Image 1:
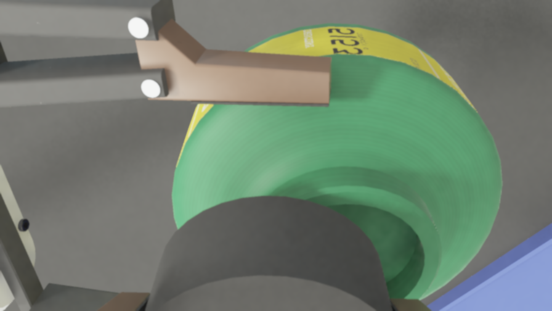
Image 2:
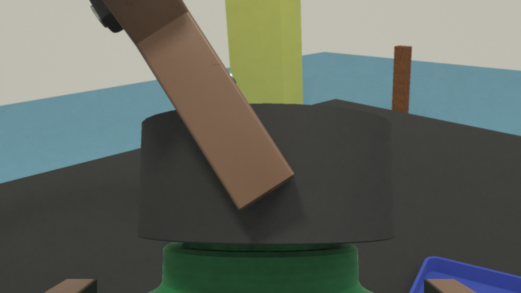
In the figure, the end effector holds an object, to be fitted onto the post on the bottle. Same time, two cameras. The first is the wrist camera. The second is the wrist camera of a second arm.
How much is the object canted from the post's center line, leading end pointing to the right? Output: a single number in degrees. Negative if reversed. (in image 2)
0

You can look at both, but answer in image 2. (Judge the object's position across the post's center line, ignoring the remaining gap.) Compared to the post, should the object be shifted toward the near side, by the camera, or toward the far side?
Toward the far side, 20.0 mm.

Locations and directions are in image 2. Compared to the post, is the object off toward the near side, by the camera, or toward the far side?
Toward the near side, 20.0 mm.
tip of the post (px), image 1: (342, 267)
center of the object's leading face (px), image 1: (270, 283)
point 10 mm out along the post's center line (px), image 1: (347, 296)
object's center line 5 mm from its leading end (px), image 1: (270, 297)
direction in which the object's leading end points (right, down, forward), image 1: [0.01, -0.54, 0.84]
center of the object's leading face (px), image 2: (265, 234)
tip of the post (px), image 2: (260, 243)
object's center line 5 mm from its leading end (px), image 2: (265, 213)
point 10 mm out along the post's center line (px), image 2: (260, 208)
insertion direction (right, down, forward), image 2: [0.00, 0.99, -0.13]
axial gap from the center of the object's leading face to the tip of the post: 3.7 mm
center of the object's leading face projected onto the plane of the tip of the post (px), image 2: (265, 249)
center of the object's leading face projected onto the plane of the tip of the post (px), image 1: (271, 273)

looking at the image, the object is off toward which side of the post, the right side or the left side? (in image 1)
the left side

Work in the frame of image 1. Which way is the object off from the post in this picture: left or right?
left
